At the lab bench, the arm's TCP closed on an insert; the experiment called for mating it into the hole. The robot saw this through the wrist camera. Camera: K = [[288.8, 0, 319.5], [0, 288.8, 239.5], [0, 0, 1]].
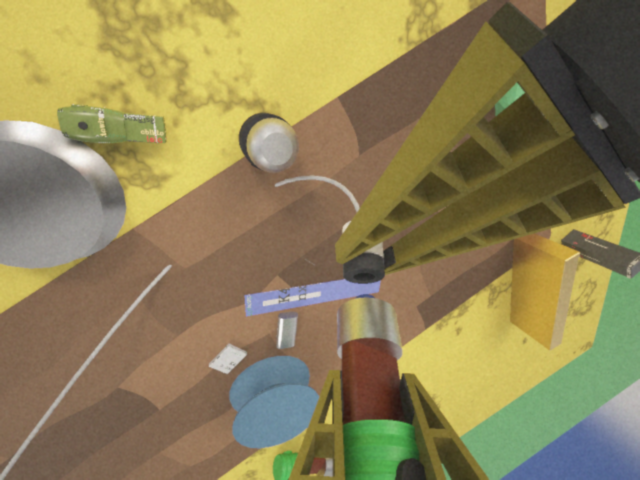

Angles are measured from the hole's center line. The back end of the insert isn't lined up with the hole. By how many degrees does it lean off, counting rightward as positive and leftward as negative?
+2°
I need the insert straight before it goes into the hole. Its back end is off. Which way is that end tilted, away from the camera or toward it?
Toward the camera.
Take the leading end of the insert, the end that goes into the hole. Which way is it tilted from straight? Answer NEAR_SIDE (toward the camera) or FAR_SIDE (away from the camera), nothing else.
FAR_SIDE
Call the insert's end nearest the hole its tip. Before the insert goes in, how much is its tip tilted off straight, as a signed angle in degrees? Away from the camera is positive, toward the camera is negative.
+18°
